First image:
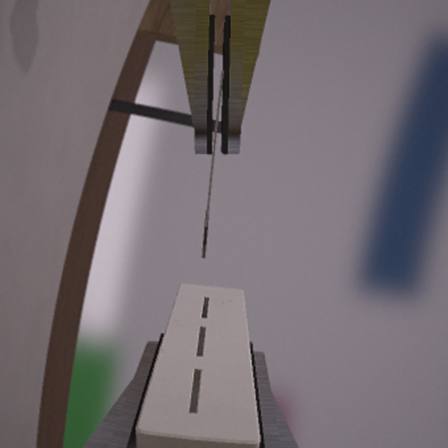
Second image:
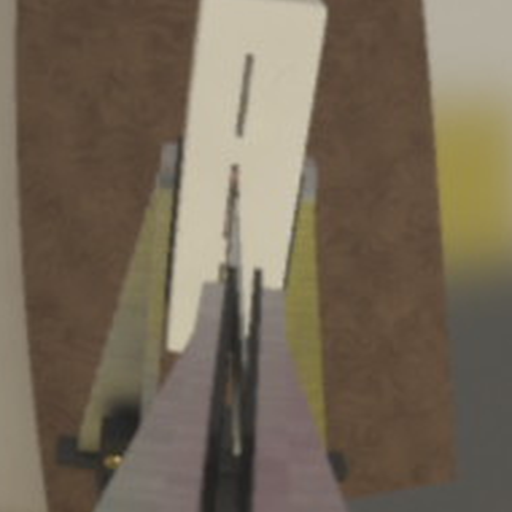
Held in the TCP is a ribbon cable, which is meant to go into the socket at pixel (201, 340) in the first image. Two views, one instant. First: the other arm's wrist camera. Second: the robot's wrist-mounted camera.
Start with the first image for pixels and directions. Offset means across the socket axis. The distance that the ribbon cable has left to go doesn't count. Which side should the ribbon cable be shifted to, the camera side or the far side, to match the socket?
The camera side, 12 mm.

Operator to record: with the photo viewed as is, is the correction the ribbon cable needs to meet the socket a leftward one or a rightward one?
Rightward

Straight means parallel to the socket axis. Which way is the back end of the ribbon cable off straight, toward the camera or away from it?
Toward the camera, by 6°.

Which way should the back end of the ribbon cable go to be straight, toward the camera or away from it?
Away from the camera, by 6°.
